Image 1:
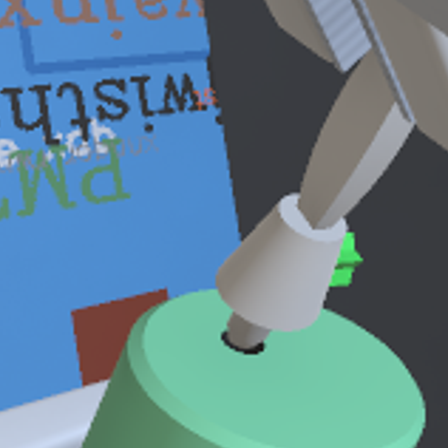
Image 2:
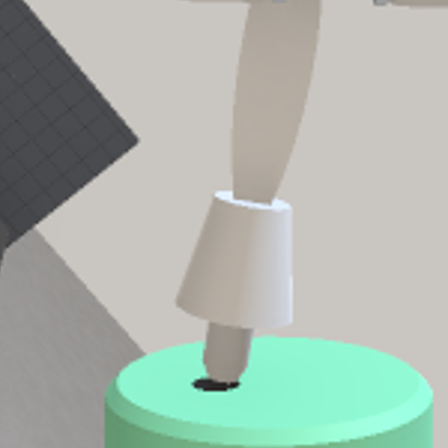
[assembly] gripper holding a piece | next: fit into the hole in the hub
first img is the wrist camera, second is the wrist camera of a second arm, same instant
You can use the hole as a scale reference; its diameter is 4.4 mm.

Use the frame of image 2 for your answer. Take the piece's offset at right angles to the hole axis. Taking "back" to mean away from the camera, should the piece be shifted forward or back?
back

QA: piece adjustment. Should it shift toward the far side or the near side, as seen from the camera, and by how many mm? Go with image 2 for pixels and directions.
Far side, 0.9 mm

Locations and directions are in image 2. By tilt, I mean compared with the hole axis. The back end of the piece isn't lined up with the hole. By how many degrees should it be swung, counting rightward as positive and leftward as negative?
-10°

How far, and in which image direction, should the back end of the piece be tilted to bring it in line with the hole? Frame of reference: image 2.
10° to the left

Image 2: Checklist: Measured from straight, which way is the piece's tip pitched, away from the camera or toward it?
The tip is pitched 2° away from the camera.

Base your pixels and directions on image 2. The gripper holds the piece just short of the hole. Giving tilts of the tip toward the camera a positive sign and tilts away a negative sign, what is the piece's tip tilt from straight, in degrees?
-2°

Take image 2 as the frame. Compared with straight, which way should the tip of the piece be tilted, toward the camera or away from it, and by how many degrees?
Toward the camera, 2°
